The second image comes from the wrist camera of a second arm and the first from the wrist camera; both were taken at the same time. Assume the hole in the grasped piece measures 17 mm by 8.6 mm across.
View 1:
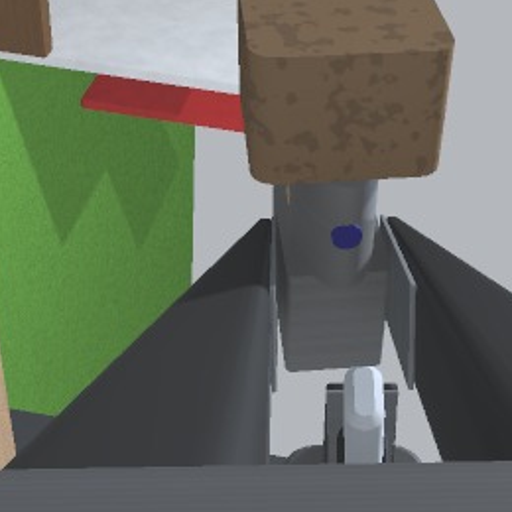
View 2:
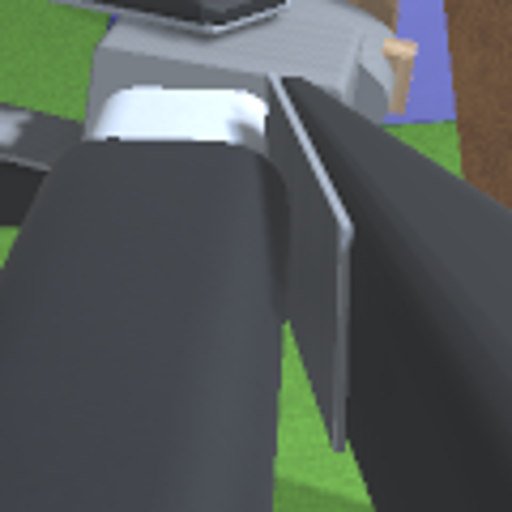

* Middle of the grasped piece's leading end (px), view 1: [324, 319]
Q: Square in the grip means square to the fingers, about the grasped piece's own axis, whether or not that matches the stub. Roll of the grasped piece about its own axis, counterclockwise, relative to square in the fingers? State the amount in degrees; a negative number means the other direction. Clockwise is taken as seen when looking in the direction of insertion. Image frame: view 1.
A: 6
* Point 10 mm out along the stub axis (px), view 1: [364, 360]
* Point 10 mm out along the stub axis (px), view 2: [193, 100]
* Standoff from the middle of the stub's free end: 22.1 mm
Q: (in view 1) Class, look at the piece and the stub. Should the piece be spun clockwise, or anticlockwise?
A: clockwise
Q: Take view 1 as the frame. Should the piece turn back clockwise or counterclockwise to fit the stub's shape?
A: clockwise
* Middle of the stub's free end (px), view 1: [364, 390]
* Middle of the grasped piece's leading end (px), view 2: [206, 146]
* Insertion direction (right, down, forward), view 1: [0.03, 0.73, 0.69]
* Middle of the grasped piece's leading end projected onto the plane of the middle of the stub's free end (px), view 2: [192, 210]
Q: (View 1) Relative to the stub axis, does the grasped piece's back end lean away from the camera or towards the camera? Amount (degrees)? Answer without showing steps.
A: Away, 5°
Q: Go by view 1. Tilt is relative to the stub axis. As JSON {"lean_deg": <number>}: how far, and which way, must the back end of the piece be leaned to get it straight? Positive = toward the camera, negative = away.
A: {"lean_deg": 5}
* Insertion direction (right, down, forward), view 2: [-0.13, 0.24, -0.96]
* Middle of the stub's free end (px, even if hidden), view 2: [186, 127]
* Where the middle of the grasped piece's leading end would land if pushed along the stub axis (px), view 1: [325, 388]
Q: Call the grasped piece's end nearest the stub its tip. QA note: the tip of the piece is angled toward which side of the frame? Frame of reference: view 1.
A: Left
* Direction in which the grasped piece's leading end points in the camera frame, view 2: [-0.23, 0.28, -0.93]
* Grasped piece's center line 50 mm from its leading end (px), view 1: [335, 93]
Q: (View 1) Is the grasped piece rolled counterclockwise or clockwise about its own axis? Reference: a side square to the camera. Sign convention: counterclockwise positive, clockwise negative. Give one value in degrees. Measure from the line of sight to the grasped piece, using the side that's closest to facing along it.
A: 10
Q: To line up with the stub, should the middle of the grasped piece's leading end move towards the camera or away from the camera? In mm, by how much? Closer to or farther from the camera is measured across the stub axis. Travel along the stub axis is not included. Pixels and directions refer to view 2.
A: Towards, 7.6 mm
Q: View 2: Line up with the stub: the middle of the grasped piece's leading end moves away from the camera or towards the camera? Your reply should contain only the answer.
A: Towards
